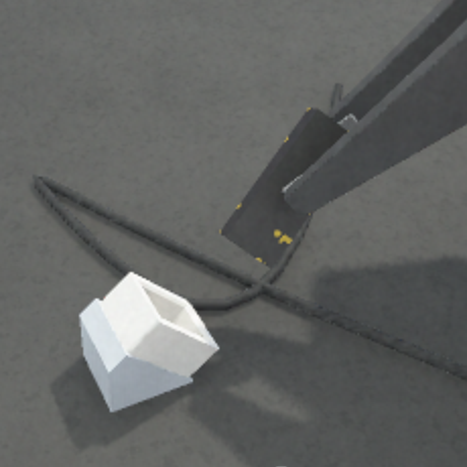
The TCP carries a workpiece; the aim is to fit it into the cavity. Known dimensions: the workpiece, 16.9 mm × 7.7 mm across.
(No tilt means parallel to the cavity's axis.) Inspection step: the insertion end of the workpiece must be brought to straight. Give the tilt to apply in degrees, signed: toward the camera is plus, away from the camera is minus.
-7°

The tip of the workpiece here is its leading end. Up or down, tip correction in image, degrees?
Up 9°

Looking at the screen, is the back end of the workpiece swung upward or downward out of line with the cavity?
upward

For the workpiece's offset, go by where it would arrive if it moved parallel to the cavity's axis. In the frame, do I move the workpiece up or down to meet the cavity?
up

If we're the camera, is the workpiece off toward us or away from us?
away from us

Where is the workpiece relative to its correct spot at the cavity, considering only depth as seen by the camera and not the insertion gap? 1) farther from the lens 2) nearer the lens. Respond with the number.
1

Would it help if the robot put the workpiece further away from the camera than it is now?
No
